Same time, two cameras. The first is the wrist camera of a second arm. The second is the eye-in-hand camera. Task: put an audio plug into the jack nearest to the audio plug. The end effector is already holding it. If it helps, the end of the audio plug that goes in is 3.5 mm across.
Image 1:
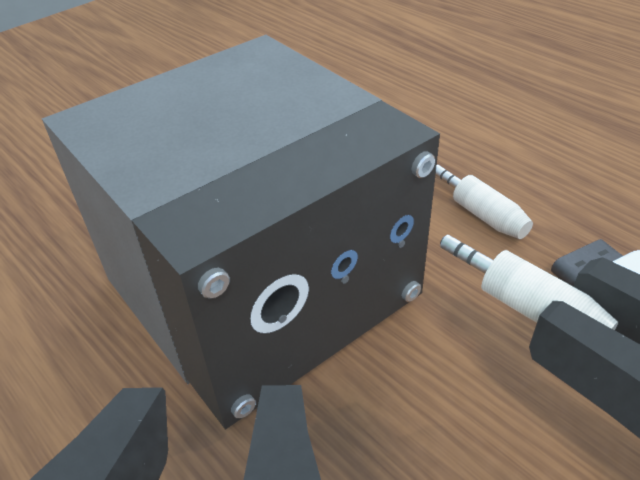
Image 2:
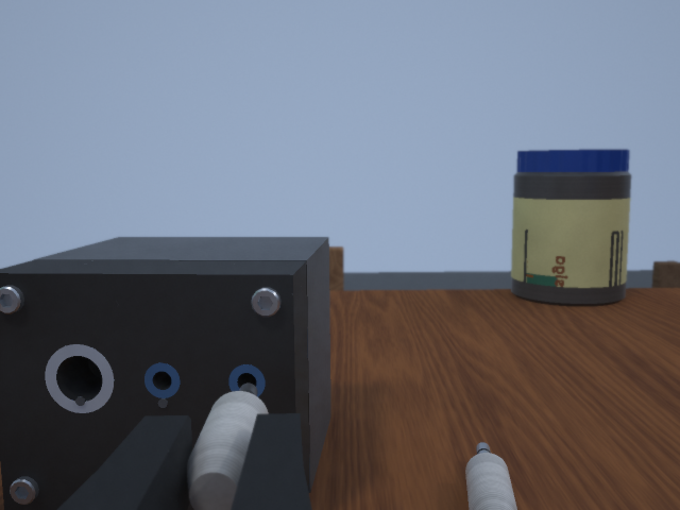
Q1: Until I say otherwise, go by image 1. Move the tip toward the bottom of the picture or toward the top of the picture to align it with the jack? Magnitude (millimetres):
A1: 3.4 mm down
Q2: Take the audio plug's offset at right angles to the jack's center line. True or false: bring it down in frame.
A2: True
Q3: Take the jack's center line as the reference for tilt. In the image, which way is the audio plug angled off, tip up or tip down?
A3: Tip down
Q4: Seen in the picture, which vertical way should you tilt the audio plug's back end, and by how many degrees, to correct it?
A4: Down, 5°
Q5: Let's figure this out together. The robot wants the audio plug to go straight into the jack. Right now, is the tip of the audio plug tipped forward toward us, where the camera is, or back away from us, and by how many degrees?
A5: Forward toward us, 4 degrees.
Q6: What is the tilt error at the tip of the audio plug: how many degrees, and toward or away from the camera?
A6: 4° toward the camera
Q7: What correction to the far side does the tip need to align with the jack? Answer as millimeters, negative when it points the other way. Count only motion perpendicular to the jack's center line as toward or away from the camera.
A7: -0.3
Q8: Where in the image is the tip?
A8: (443, 240)
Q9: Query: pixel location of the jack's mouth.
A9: (402, 229)
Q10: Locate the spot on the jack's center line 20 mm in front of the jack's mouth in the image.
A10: (465, 274)
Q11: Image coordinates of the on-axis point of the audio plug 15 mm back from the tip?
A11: (499, 272)
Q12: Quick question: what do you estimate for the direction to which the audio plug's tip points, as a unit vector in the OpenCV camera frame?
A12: [-0.71, -0.47, 0.53]
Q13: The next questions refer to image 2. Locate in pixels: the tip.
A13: (248, 390)
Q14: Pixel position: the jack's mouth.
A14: (246, 382)
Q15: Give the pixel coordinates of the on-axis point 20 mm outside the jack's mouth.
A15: (221, 419)
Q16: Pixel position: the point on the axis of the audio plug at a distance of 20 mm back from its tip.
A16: (234, 433)
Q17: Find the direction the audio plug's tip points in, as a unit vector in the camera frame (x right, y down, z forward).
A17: [-0.02, -0.14, 0.99]
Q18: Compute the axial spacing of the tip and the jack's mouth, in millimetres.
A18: 10.4
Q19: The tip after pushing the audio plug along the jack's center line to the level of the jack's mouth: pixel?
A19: (260, 373)
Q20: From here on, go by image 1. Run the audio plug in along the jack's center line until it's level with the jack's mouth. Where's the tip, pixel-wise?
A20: (410, 217)
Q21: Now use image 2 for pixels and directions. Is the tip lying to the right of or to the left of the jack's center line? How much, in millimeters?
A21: 2.8 mm right
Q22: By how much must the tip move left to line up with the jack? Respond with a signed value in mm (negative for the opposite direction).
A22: 2.8
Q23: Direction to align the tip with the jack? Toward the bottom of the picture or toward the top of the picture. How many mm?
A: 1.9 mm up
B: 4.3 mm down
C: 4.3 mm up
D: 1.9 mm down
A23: D
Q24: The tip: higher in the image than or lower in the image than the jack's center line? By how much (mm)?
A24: 1.9 mm higher
